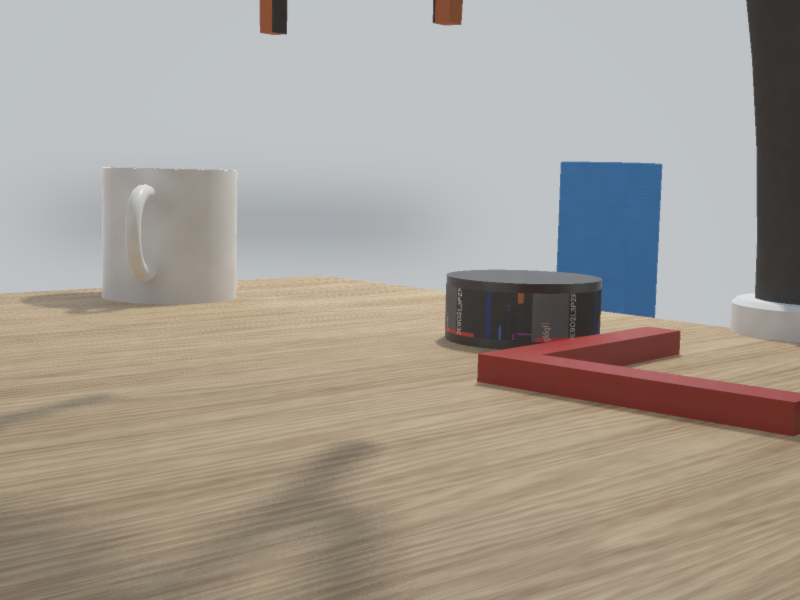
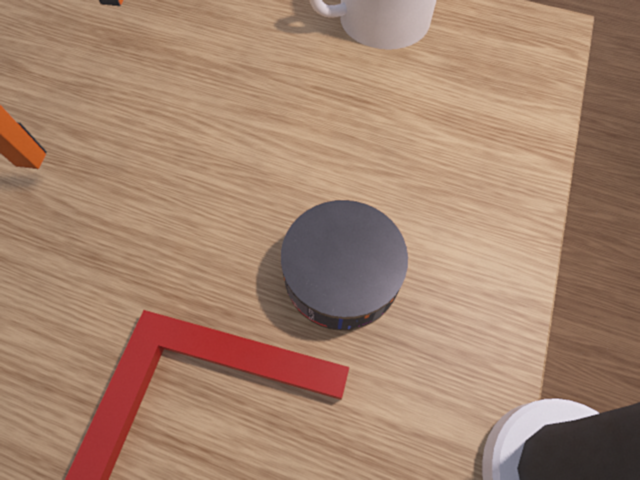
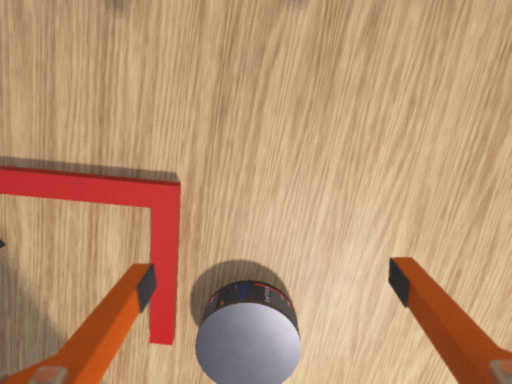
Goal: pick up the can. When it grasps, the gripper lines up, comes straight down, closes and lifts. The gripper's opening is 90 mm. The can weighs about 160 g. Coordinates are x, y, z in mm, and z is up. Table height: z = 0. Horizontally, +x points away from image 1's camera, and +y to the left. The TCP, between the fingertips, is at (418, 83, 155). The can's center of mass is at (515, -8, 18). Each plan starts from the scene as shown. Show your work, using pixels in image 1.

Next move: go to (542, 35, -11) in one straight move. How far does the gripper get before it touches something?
Path of the gripper's tip: (355, 28) to (440, 350)
Height above the table: 155 mm to -11 mm
After 155 mm, a finger hits the can at (498, 281).
Answer: About 155 mm

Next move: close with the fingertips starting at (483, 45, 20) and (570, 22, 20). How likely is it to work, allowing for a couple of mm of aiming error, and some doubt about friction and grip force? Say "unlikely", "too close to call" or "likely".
Open fingertips: (426, 307) and (462, 291)
Their height above the table: 20 mm
Way in: clear.
The fingers overlap it by 15 mm from their tips.
They meet a corner or a slope.
That's too steep for friction to hold.
Answer: unlikely

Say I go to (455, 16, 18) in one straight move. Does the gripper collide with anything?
Path of the gripper's tip: (355, 28) to (486, 318)
Height above the table: 155 mm to 18 mm
Nothing is in the way.
Answer: No.
